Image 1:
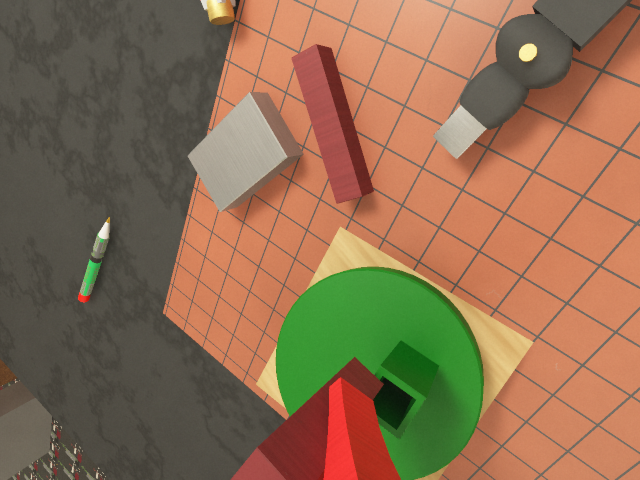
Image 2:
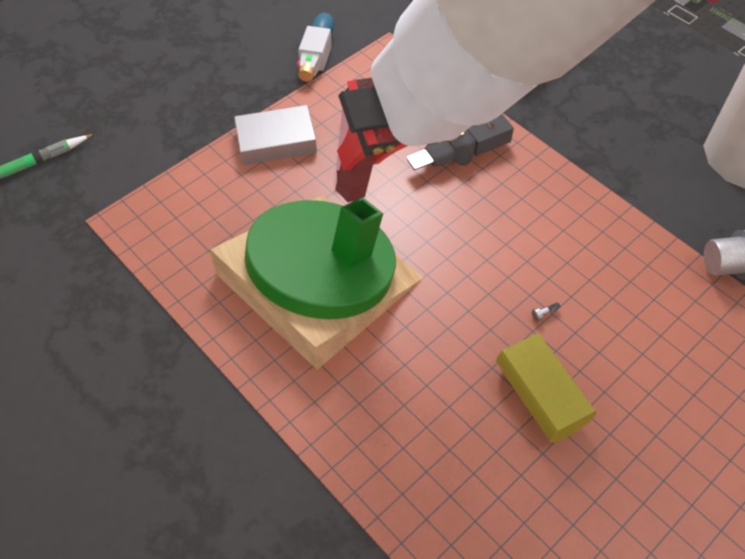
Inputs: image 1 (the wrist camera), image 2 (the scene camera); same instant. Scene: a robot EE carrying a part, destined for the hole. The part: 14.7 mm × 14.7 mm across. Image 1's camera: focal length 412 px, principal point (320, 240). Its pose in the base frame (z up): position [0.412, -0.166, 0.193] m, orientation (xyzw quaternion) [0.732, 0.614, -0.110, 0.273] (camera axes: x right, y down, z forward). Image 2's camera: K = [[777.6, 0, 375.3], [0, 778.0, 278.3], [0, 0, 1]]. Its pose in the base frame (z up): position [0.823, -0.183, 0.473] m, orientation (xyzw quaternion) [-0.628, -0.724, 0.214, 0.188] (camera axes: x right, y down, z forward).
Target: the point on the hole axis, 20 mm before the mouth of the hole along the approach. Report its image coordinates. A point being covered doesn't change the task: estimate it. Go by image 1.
(376, 425)
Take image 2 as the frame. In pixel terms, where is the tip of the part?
(350, 193)
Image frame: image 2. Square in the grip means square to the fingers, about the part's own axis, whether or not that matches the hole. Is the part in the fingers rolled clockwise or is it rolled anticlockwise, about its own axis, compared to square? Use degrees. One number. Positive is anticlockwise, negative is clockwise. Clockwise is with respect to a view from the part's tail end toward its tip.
7
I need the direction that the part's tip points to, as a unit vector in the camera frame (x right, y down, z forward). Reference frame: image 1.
[0.38, -0.02, 0.92]
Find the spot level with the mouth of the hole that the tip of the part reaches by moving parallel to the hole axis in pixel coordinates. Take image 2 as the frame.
(348, 198)
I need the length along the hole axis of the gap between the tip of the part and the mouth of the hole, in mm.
4.0
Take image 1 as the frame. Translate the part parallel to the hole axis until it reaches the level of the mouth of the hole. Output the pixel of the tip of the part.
(360, 379)
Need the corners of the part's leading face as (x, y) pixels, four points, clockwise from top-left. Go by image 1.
(354, 356), (384, 383), (360, 410), (332, 382)
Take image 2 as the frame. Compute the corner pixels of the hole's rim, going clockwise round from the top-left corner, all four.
(346, 207), (362, 199), (378, 212), (362, 220)
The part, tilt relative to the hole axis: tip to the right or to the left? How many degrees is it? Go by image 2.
0°
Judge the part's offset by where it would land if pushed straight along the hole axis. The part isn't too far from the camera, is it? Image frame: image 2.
Yes, it is.
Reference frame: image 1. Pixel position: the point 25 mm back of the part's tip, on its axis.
(335, 409)
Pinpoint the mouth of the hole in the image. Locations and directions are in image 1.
(389, 402)
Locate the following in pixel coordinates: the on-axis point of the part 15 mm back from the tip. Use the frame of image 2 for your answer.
(354, 176)
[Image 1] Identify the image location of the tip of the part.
(357, 383)
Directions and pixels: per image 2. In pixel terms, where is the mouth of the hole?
(362, 209)
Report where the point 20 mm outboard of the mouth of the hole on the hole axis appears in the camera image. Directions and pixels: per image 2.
(368, 186)
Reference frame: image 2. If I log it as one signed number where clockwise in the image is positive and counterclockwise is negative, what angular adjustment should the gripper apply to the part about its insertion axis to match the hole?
-9°
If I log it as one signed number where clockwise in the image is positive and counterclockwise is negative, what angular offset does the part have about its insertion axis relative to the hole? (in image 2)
9°
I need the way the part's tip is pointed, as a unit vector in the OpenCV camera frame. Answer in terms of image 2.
[-0.20, 0.69, 0.70]
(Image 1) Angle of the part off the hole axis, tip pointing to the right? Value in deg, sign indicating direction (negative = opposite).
0
